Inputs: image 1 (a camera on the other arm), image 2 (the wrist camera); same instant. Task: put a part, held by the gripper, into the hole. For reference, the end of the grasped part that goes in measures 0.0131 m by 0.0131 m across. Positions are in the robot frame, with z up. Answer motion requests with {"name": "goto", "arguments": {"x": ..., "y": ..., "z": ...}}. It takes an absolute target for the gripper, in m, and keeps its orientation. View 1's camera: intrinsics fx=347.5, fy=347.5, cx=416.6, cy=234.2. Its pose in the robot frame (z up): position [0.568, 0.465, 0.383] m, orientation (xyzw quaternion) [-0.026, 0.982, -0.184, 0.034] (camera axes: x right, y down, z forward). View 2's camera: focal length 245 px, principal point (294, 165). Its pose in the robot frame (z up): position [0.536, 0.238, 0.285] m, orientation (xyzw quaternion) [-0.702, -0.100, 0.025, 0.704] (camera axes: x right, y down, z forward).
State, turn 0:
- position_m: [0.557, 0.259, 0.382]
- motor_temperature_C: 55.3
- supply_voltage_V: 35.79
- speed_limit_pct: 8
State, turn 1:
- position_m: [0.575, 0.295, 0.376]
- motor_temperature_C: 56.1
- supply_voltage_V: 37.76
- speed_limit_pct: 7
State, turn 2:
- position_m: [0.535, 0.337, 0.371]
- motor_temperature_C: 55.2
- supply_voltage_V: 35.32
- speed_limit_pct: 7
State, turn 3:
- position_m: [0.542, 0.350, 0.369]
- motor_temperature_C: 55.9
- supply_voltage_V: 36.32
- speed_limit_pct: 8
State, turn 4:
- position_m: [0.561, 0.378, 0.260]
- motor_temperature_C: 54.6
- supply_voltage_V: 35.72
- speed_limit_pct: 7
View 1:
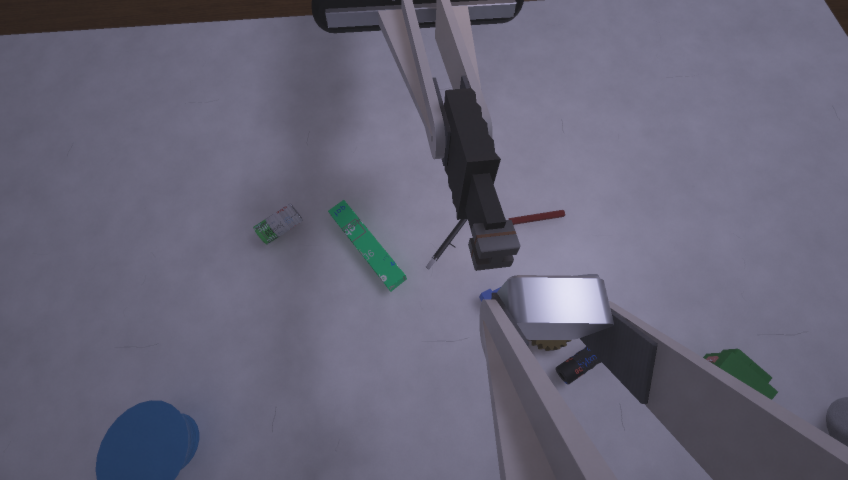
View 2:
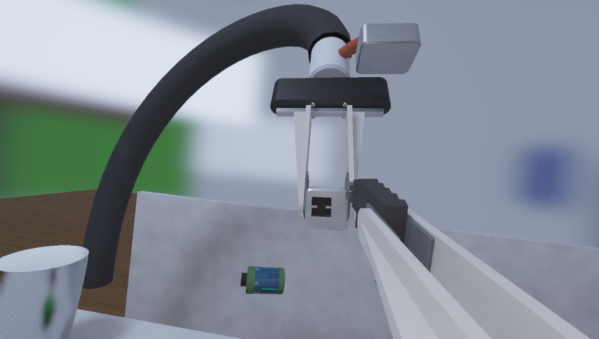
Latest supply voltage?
35.72 V
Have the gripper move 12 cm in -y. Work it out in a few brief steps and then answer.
Now at [0.561, 0.378, 0.260]
Move by [0.000, -0.120, 0.000]
x: 0.561 + 0.000 = 0.561
y: 0.378 - 0.120 = 0.258
z: 0.260 + 0.000 = 0.260
Answer: {"name": "goto", "arguments": {"x": 0.561, "y": 0.258, "z": 0.260}}
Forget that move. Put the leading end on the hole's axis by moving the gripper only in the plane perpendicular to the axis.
{"name": "goto", "arguments": {"x": 0.538, "y": 0.378, "z": 0.243}}
